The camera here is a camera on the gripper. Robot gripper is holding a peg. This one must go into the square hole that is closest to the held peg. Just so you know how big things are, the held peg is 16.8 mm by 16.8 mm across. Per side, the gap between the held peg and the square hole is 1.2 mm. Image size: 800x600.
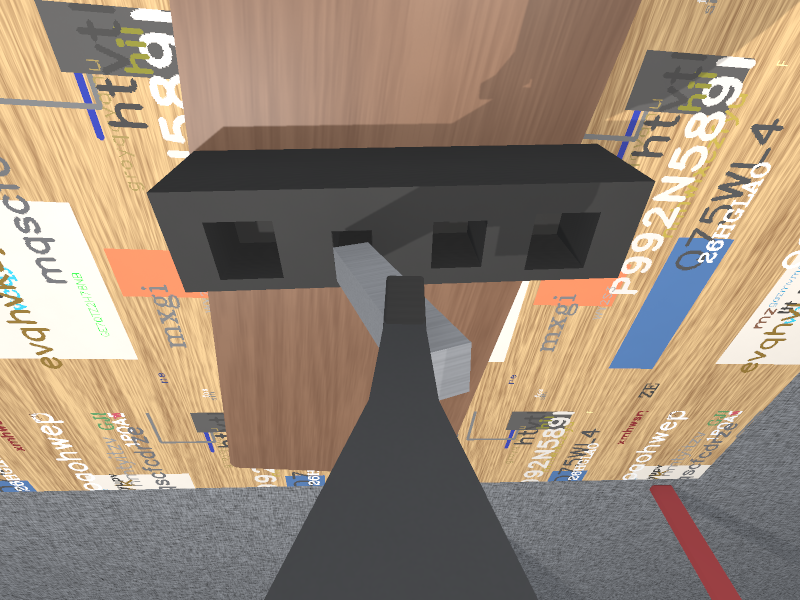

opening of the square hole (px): [353, 248]
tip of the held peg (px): [352, 261]
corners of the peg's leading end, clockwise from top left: [333, 247], [367, 242], [370, 274], [337, 280]
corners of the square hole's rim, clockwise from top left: [331, 231], [371, 230], [372, 264], [335, 265]
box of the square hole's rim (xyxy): [331, 230, 372, 265]
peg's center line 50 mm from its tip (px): [386, 304]
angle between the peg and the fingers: 26°
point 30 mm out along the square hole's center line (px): [350, 282]
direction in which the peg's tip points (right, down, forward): [-0.36, -0.40, 0.84]
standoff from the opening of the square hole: 12.7 mm
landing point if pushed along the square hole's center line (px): [353, 248]

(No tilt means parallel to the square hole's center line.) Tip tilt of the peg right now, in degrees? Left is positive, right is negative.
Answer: +16°

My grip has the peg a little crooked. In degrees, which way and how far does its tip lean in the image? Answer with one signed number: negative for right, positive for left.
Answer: 16°

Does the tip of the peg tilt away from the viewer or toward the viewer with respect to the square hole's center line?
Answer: away

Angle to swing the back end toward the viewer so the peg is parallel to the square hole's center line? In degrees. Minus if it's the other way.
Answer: -13
